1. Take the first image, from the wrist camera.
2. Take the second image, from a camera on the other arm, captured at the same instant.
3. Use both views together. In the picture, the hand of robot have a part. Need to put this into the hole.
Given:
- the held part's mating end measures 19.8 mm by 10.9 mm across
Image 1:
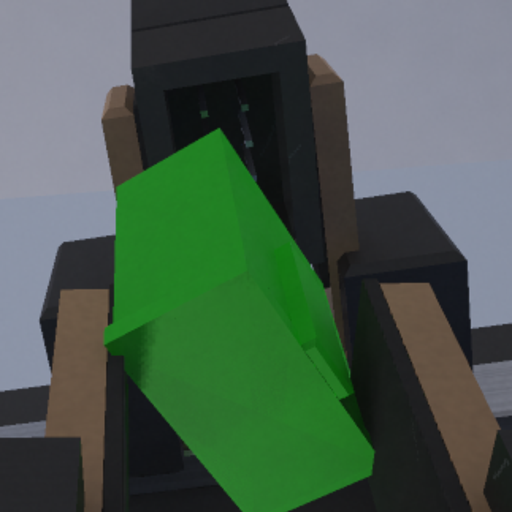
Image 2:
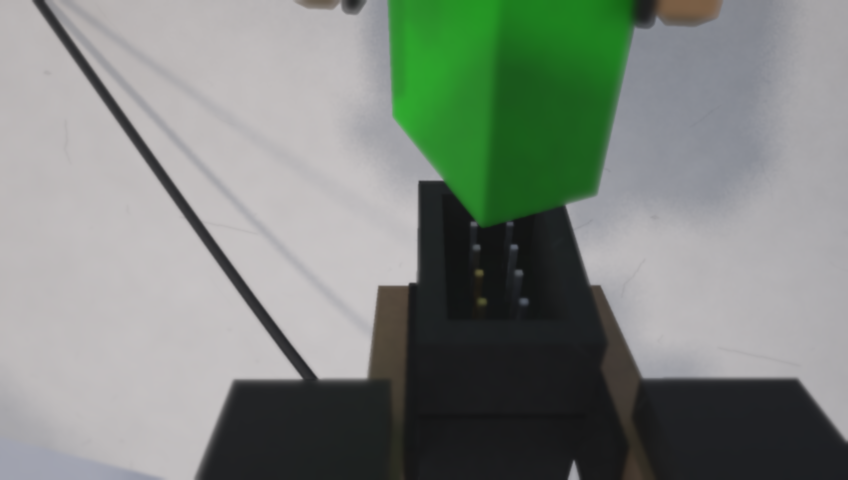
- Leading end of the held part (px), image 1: (222, 234)
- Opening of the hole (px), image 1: (233, 171)
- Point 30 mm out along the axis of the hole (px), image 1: (269, 346)
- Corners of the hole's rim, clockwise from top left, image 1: (163, 90), (279, 71), (296, 244), (191, 259)
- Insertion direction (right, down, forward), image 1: [0.01, -0.50, 0.86]
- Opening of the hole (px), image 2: (498, 249)
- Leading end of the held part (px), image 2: (484, 154)
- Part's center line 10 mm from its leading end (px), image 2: (492, 51)
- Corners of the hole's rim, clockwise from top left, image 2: (441, 193), (538, 193), (570, 320), (446, 320)
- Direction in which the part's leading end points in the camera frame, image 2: [0.00, 0.77, 0.64]
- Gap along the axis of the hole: 11.9 mm
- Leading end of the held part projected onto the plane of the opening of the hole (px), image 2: (477, 251)
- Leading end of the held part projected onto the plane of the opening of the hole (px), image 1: (212, 176)
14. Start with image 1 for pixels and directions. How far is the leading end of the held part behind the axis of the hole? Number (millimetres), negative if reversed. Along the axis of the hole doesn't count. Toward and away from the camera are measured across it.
0.2
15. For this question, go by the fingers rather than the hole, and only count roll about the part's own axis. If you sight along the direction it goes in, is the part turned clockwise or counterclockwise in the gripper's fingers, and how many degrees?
Counterclockwise, 32 degrees
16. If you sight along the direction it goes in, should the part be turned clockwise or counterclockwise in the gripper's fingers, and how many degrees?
Clockwise, 32 degrees
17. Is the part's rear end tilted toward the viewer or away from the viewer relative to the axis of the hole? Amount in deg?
0°
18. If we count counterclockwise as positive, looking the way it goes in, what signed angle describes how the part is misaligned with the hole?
23°
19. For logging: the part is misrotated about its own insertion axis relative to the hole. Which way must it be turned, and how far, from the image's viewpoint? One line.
clockwise 23 degrees
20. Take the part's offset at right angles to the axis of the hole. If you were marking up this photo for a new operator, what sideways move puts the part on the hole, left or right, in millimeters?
Right, 2.2 mm
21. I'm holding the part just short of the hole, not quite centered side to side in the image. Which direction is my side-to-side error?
Leftward.
